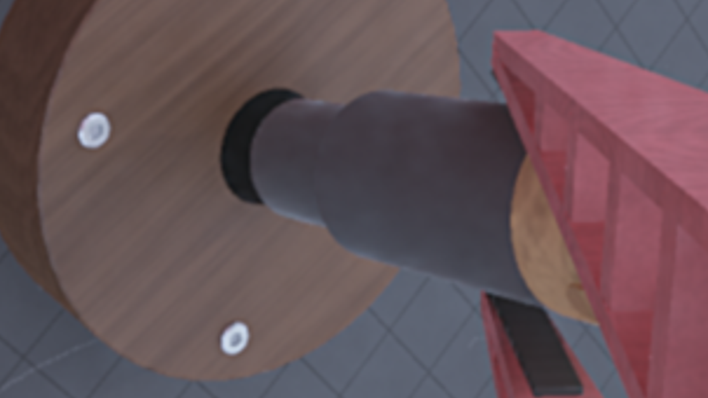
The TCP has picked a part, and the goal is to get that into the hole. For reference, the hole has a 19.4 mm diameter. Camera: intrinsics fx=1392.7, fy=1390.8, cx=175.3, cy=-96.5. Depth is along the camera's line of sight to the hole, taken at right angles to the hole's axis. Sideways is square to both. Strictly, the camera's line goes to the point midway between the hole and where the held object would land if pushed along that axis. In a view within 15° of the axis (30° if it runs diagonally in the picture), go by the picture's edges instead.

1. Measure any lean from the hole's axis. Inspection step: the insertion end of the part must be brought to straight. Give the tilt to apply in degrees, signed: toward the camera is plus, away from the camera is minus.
5°
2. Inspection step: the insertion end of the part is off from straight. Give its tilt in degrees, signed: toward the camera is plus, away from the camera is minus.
-5°
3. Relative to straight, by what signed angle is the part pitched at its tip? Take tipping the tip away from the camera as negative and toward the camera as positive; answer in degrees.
-5°
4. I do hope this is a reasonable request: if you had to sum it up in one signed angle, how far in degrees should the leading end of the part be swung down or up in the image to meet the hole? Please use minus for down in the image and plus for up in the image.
+10°
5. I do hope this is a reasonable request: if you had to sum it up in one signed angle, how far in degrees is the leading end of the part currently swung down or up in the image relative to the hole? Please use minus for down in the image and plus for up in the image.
-10°
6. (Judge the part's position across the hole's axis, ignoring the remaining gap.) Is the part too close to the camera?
No.
